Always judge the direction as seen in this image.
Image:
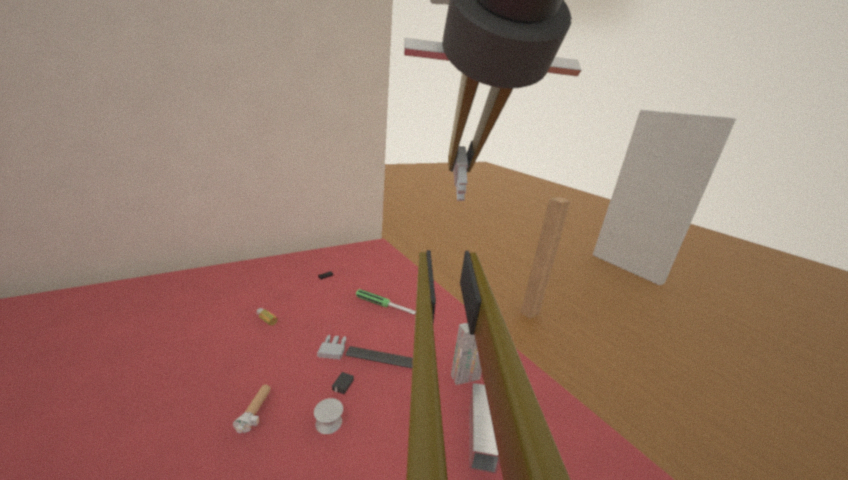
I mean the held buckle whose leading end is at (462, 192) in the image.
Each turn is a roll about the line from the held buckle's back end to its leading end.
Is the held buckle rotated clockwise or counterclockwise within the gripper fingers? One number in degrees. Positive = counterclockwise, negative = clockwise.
8
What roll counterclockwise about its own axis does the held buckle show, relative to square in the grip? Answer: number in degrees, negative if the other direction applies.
8
